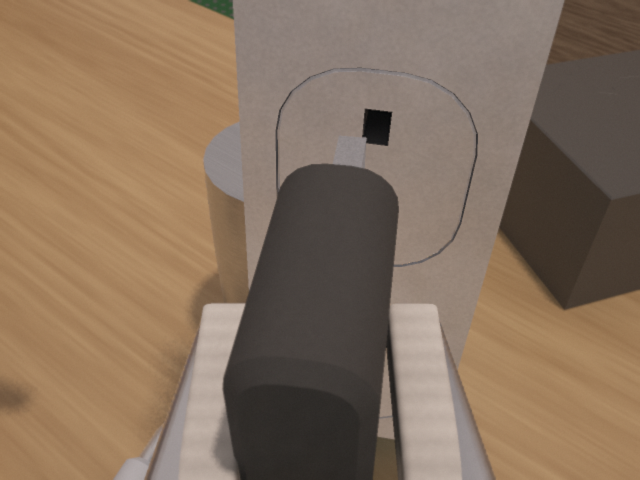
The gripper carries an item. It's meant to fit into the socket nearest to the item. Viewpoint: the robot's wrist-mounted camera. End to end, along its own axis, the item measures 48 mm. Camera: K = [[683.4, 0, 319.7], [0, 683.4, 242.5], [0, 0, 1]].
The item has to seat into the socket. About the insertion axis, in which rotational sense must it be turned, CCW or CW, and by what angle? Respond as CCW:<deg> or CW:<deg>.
CW:2

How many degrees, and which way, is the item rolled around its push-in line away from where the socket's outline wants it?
2° counterclockwise.

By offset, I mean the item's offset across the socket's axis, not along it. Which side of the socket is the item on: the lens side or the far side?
the lens side

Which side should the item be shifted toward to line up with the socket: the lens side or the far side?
the far side

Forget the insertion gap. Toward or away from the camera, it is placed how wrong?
Too much toward the camera

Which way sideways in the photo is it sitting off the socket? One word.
left

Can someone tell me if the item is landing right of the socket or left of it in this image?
It's landing left of it.
